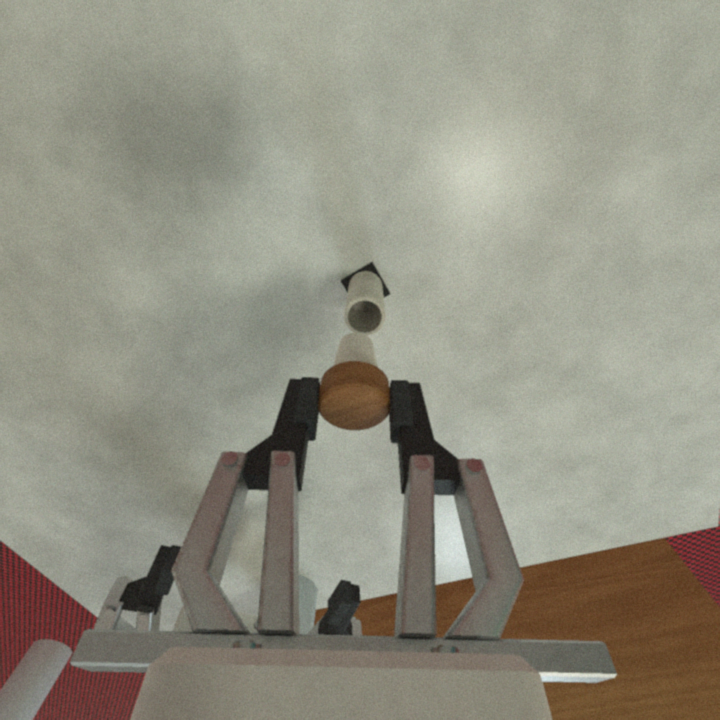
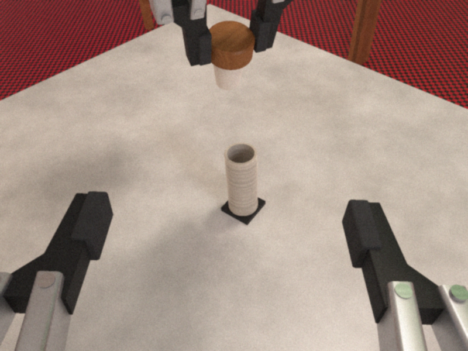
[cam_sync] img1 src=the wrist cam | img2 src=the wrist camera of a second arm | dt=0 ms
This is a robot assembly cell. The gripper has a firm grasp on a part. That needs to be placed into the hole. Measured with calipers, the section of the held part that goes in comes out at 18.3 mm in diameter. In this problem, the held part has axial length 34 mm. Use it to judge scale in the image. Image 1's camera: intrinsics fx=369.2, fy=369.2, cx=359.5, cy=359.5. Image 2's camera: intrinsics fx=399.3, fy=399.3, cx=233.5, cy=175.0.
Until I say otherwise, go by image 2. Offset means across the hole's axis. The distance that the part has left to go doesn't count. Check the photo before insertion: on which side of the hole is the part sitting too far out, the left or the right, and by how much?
The left, 5.7 mm
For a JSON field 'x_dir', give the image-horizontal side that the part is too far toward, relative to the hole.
left
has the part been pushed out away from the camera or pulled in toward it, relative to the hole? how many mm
pushed out away from the camera, 6.4 mm
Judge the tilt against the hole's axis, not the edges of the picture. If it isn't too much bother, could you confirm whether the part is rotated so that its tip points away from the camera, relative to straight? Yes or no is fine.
Yes
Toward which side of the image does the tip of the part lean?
Left
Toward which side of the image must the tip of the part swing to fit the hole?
Right
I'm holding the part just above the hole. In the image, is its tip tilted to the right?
No
